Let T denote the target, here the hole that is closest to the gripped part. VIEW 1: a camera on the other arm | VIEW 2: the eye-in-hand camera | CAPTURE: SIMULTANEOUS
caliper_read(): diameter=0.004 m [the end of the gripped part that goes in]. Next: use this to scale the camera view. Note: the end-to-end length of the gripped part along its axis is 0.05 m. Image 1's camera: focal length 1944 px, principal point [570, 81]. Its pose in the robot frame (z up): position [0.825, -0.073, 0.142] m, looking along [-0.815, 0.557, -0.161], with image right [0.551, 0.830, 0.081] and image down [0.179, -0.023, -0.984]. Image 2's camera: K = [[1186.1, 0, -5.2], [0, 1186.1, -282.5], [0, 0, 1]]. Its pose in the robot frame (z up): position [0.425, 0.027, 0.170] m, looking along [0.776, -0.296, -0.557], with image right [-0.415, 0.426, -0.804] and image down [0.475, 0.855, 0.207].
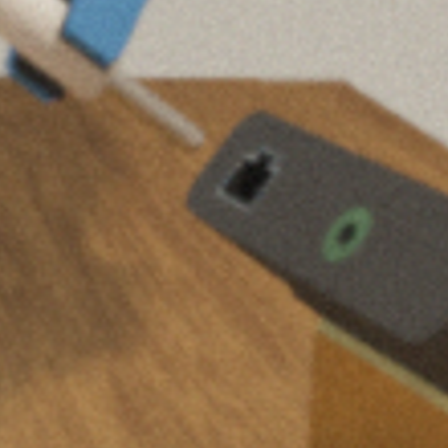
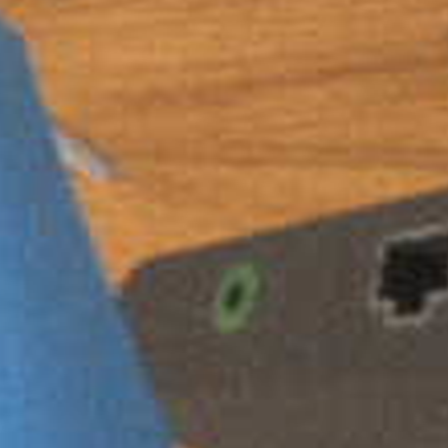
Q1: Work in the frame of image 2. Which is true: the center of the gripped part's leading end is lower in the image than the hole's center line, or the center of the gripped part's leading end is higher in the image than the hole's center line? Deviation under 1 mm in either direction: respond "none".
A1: Higher
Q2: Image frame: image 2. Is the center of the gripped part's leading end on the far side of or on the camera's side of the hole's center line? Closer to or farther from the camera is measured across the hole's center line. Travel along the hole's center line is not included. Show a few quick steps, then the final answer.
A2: Image 2: tip at [113, 173], hole at [234, 296]
Image 1: tip at [197, 145], hole at [346, 234]
Let g be the gap along the axis, d the offset away from image 2's camera, and s the offset downward in image 2
s ≈ -5.1 mm
In image 2 it looks 19.7 mm out along the axis: 0.88 g + 0.48 d + 0.01 s = 19.7
In image 1 it looks 25.0 mm out along the axis: 0.86 g - 0.49 d - 0.15 s = 25.0
Solving: g = 25.2 mm, d = -5.1 mm
=> Camera's side
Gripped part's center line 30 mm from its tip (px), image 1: [36, 23]
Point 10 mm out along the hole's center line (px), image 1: [300, 198]
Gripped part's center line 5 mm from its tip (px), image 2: [82, 152]
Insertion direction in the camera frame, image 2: [0.83, 0.55, 0.10]
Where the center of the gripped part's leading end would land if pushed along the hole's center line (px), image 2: [268, 271]
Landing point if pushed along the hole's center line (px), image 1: [315, 238]
